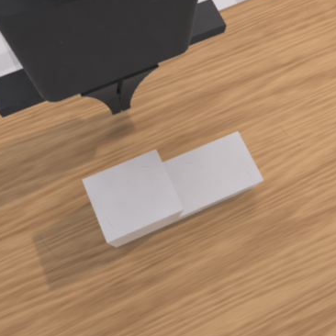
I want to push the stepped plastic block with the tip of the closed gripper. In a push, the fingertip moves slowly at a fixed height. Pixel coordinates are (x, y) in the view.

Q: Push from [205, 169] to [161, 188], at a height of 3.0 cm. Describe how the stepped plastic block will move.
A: It slides along with almost no turn.
